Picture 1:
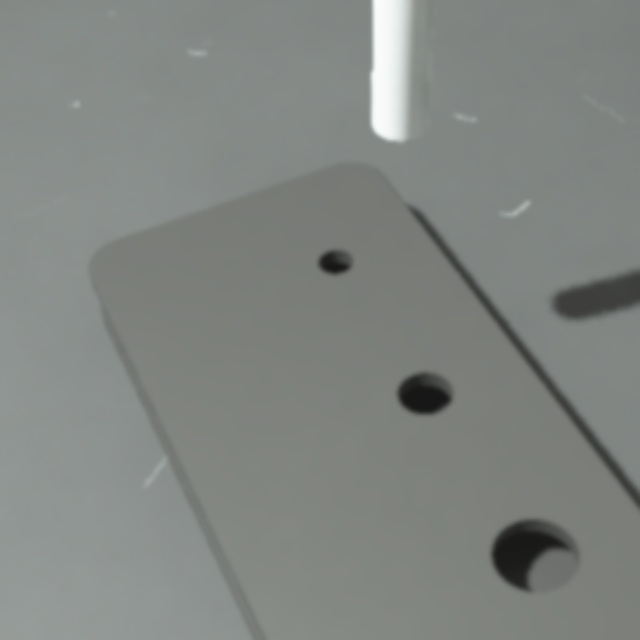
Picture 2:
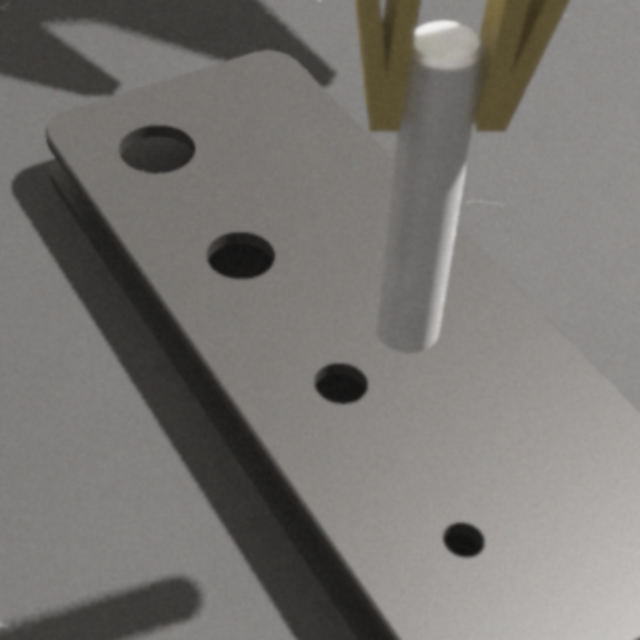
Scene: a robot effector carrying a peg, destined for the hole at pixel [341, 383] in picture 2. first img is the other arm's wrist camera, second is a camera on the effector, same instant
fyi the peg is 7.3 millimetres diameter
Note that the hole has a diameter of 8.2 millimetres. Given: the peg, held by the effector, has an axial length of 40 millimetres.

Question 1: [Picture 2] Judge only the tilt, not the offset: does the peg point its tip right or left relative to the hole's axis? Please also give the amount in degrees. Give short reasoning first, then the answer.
Tip at [406, 333]
30 mm back along its center line: [434, 129]
If it were straight, that would be at [447, 129]
The difference has a component of 12.8 px left
At about 10.15 px/mm, that's 12.8 / 10.15 = 1.3 mm
Its rear end leans asin(1.3 / 30) = 2° that way, so its tip points right
Final answer: Right, 2°

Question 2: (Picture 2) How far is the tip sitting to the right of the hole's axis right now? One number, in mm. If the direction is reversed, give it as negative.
7.5

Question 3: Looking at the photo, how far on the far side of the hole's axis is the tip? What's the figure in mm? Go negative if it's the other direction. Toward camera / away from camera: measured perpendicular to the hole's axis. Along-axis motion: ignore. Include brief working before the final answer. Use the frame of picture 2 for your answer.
Picture 2: tip at [406, 333], hole at [341, 383]
Picture 1: tip at [400, 126], hole at [425, 393]
Let g be the gap along the axis, d the offset away from picture 2's camera, and s the offset to the right in picture 2
s ≈ 7.5 mm
In picture 2 it looks 7.0 mm out along the axis: 0.65 g + 0.76 d - 0.02 s = 7.0
In picture 1 it looks 35.6 mm out along the axis: 0.65 g - 0.74 d + 0.17 s = 35.6
Solving: g = 32.2 mm, d = -18.1 mm
Final answer: -18.1

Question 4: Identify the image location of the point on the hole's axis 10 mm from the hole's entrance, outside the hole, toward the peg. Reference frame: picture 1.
[425, 346]

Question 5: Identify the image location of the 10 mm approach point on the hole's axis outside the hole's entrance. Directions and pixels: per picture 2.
[347, 338]

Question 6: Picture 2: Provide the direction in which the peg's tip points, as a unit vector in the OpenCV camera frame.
[0.04, 0.65, 0.76]

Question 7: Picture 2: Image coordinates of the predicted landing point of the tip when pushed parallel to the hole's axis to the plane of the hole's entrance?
[376, 488]

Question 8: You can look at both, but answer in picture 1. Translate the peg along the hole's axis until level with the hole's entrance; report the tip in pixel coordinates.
[404, 298]
